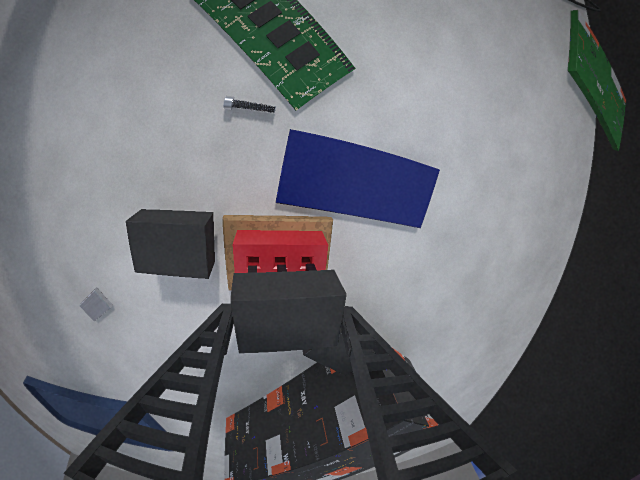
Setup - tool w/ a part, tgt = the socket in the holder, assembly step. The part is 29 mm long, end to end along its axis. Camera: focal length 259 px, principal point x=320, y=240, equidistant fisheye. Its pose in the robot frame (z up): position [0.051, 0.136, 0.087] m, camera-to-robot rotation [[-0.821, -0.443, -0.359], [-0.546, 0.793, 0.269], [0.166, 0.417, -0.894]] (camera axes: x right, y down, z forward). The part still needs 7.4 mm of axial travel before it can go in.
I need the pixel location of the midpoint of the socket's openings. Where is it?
x=280, y=274
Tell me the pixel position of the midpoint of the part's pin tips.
x=281, y=280
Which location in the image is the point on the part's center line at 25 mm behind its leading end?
x=288, y=319
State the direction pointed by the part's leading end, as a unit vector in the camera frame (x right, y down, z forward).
[-0.22, -0.41, 0.88]
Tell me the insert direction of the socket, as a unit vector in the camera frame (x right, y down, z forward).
[-0.17, -0.42, 0.89]
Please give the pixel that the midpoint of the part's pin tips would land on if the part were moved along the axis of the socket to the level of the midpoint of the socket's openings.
x=280, y=271
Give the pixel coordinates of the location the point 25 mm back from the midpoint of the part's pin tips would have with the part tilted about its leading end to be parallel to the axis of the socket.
x=284, y=319
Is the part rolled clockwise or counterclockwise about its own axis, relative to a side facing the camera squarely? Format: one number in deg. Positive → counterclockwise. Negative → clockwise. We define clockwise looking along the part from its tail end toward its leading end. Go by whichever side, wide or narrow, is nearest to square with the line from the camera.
-8
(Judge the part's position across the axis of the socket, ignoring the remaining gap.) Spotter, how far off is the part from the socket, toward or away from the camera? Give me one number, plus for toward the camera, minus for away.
+1.5 mm
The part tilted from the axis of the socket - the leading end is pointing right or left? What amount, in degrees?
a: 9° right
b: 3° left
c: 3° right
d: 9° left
b
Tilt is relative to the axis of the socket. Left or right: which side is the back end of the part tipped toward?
Right
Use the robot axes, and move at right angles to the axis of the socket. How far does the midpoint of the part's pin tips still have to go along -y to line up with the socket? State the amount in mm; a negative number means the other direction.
-1.4
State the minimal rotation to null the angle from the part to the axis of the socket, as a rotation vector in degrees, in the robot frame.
[-2, 3, 0]
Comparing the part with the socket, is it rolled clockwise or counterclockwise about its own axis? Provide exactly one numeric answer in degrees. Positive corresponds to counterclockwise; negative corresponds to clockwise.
0
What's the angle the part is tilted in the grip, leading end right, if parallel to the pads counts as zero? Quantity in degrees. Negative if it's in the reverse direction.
-7
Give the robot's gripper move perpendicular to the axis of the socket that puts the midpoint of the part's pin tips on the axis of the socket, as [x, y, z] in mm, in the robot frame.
[-0.6, 1.4, 0.0]
